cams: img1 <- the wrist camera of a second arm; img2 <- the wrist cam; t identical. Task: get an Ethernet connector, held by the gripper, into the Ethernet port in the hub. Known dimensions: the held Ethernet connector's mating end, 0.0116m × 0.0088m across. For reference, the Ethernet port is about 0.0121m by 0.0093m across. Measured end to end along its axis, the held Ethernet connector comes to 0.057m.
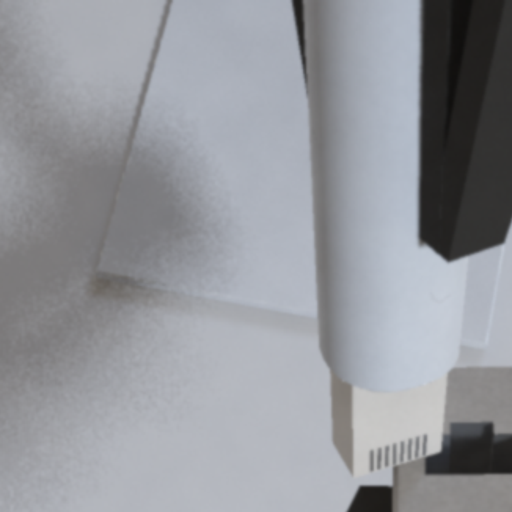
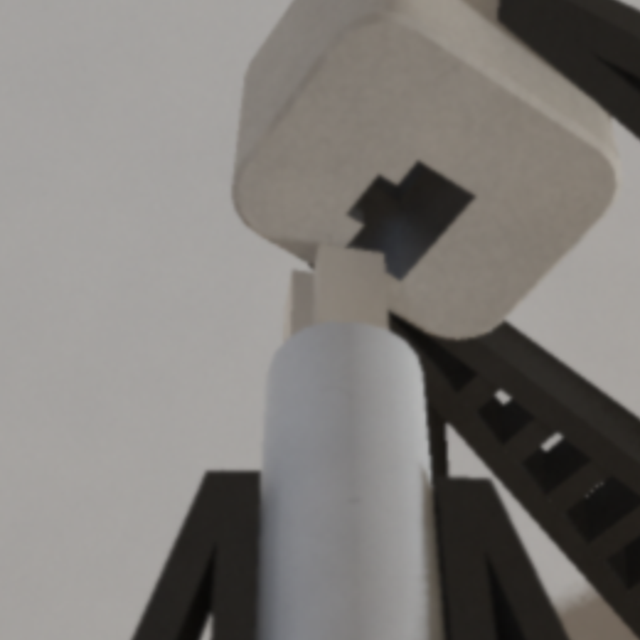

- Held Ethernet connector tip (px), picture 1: (386, 448)
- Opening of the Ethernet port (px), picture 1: (473, 454)
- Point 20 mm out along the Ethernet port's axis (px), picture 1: (482, 318)
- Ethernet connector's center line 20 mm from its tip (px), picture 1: (389, 312)
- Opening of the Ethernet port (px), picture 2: (409, 222)
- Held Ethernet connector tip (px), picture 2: (340, 295)
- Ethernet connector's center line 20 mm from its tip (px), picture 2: (343, 416)
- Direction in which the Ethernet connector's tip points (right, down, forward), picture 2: [0.06, -0.69, 0.72]
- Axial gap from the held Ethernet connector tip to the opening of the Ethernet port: 0.4 mm
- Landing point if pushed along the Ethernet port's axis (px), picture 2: (340, 293)
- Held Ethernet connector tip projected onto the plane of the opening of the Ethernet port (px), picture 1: (386, 451)
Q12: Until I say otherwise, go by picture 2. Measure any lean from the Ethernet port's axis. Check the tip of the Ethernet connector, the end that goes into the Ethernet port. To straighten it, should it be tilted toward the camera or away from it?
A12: Toward the camera
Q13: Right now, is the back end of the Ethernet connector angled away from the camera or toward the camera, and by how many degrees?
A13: Toward the camera, 2 degrees
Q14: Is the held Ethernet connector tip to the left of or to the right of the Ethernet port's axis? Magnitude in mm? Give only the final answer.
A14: 6.9 mm left
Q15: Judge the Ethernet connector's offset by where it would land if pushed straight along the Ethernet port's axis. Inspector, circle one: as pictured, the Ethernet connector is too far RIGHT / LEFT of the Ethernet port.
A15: Left
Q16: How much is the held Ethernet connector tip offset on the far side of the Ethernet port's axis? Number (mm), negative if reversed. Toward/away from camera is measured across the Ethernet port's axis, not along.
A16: 8.2
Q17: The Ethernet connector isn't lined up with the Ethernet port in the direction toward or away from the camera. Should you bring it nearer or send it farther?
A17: Nearer
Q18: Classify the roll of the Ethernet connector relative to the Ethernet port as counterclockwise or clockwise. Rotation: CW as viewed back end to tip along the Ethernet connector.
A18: Counterclockwise
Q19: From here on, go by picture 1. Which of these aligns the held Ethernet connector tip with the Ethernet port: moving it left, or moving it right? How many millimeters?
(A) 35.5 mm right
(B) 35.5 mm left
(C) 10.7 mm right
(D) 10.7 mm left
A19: C
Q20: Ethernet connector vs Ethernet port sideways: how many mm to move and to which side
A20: 10.7 mm, right
